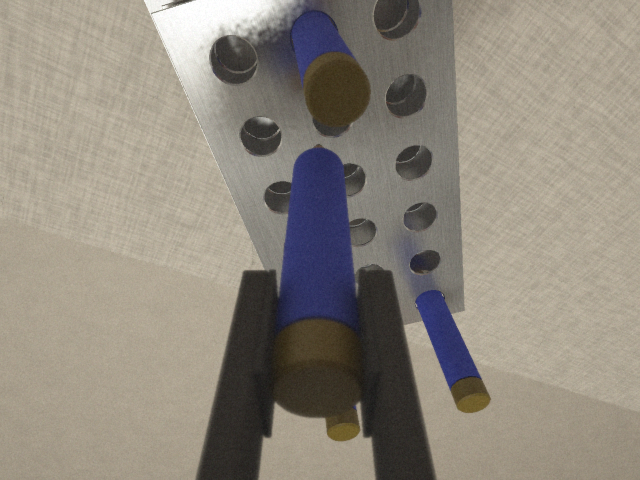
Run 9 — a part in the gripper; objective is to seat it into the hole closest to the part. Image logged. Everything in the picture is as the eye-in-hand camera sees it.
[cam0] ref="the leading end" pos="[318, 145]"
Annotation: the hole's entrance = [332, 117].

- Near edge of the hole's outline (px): [327, 97]
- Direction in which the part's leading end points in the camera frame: [0.00, -0.60, 0.80]
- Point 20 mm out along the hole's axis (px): [338, 134]
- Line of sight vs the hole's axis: 21.7°
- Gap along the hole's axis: 33.4 mm
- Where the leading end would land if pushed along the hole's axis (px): [311, 116]
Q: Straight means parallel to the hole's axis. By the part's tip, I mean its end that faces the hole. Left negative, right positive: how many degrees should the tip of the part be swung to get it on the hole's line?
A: -5.3°
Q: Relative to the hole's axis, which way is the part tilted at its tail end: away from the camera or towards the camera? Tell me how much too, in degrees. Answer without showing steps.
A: Towards, 2.0°
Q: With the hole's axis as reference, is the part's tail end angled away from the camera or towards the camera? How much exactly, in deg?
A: Towards, 2.0°
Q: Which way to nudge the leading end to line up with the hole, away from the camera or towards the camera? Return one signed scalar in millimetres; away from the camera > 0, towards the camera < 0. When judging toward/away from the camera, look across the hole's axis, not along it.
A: 3.5
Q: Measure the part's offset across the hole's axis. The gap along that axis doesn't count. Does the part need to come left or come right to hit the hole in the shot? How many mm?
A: Right, 9.3 mm
